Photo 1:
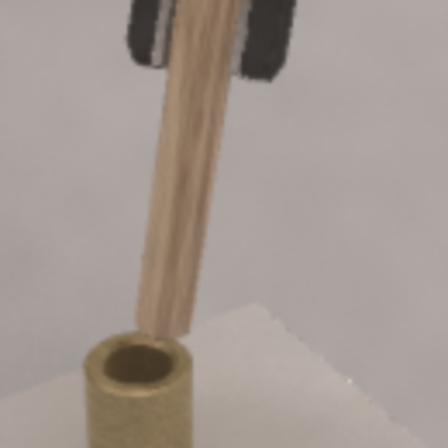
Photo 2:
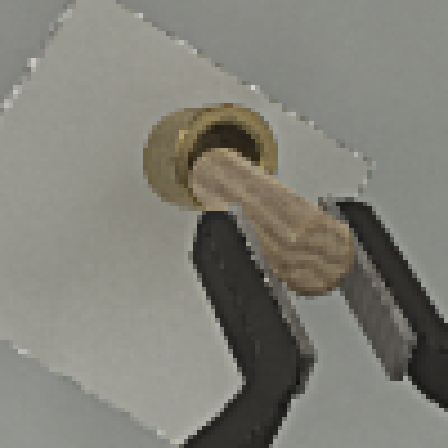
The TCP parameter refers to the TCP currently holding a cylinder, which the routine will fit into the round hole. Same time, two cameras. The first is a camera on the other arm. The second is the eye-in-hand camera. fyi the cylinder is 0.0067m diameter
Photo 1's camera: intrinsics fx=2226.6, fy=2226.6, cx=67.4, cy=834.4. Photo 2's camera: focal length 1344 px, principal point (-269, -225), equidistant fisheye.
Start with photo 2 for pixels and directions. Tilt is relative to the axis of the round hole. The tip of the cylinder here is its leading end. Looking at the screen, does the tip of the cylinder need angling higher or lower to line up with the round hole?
Lower
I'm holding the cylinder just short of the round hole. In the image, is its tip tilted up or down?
Up
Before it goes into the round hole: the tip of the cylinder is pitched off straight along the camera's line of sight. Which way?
Away from the lens
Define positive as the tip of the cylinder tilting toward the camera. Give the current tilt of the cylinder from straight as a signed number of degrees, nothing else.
-5
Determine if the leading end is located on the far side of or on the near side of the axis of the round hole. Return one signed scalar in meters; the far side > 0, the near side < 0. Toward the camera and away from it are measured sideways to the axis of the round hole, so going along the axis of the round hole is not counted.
-0.0020
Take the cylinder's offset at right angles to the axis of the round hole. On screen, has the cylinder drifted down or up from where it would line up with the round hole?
Down
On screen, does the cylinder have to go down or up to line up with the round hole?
Up
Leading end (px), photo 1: (161, 329)
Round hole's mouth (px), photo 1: (138, 360)
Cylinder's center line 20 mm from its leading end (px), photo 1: (185, 166)
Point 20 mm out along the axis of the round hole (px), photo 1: (134, 206)
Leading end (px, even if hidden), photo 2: (218, 176)
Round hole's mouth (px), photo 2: (227, 159)
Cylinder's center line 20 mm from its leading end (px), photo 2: (255, 207)
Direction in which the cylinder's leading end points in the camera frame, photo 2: [0.17, 0.14, 0.97]
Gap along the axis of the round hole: 0.0036 m
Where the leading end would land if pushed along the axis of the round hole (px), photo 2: (209, 176)
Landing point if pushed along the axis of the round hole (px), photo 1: (162, 356)
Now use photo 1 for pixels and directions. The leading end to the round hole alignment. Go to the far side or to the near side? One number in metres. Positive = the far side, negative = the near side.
-0.0007
